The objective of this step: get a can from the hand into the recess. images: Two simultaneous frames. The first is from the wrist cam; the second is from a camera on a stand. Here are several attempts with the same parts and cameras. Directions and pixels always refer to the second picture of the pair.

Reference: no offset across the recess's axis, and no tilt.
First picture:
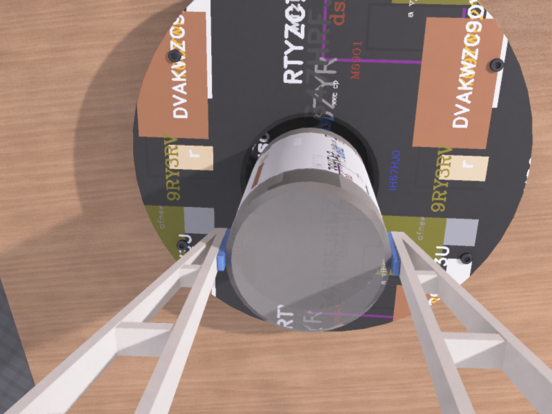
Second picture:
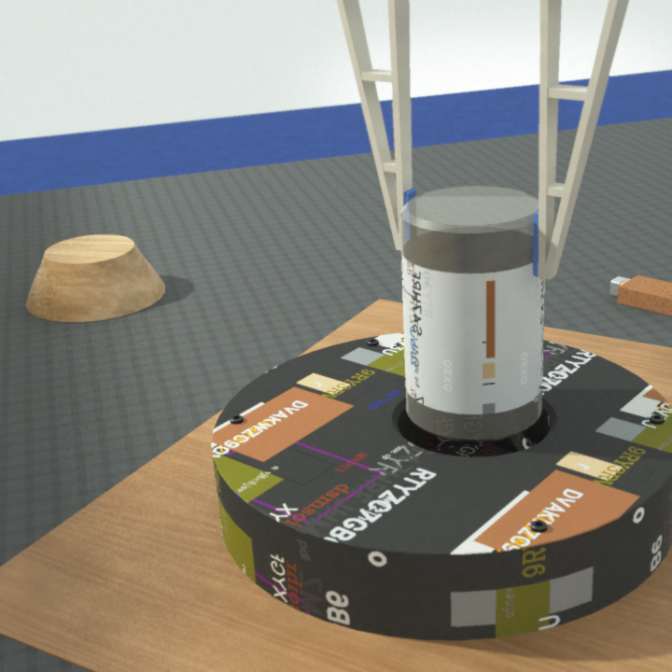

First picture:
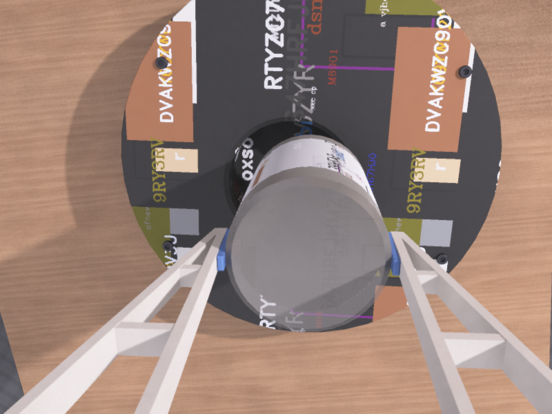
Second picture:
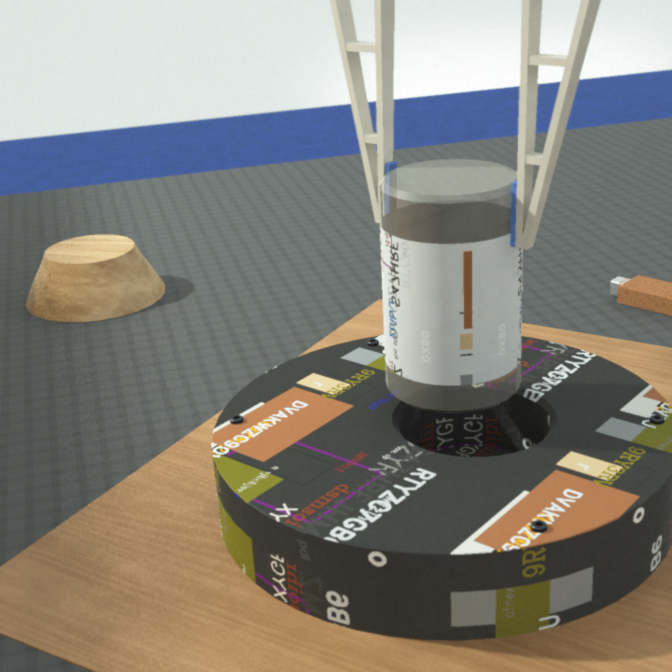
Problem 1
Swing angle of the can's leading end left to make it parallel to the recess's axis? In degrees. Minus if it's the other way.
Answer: 0
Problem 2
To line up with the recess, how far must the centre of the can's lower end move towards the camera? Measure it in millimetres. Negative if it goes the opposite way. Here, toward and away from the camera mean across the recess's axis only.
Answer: 5
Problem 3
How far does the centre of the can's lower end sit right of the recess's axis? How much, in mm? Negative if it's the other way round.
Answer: -7
